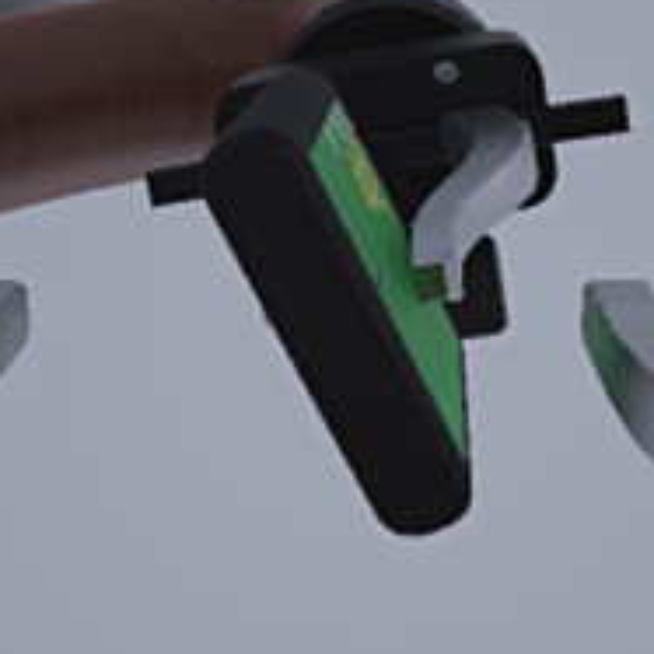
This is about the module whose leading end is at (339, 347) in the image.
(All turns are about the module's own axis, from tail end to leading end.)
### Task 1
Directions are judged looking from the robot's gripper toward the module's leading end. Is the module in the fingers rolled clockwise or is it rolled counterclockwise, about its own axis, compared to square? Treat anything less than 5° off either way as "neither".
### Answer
Clockwise
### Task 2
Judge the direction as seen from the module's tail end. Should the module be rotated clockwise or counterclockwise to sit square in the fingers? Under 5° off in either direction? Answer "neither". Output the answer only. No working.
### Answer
Counterclockwise
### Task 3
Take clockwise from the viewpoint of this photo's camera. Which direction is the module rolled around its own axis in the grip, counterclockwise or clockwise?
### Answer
Counterclockwise
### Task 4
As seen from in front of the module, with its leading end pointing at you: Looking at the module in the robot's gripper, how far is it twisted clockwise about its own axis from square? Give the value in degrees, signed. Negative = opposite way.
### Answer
-16.3
